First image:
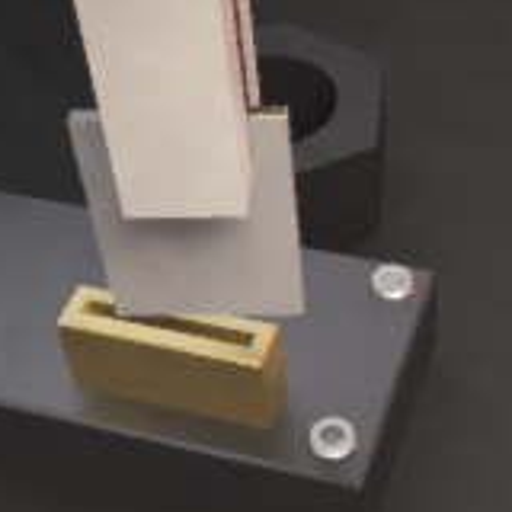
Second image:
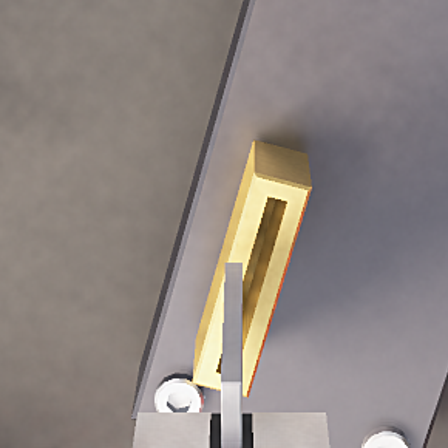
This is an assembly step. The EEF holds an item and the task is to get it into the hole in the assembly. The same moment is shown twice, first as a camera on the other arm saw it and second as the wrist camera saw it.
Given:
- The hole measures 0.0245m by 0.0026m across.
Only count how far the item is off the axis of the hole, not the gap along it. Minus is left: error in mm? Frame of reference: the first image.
5.9 mm

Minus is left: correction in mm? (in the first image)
-5.9 mm

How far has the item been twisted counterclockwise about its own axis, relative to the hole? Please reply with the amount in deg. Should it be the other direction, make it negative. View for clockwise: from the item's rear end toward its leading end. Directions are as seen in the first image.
16

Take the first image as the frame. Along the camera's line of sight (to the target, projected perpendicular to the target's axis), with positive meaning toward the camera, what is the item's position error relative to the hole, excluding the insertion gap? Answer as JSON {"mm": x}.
{"mm": 3.7}

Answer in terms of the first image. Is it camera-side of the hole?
Yes.
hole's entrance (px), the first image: (166, 322)
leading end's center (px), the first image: (211, 310)
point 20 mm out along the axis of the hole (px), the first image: (143, 212)
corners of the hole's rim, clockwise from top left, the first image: (86, 298), (257, 333), (250, 348), (79, 312)
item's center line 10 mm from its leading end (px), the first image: (201, 254)
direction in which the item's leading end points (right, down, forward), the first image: [0.07, 0.65, 0.76]
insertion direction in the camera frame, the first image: [0.07, 0.65, 0.76]
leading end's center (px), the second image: (234, 354)
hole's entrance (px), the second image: (251, 288)
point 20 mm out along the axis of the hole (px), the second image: (251, 359)
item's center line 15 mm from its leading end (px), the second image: (232, 412)
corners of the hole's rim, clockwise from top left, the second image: (267, 196), (287, 201), (235, 377), (215, 372)
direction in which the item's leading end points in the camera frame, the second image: [0.00, -0.23, 0.97]
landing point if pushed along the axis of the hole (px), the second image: (234, 337)
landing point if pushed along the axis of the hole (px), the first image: (215, 334)
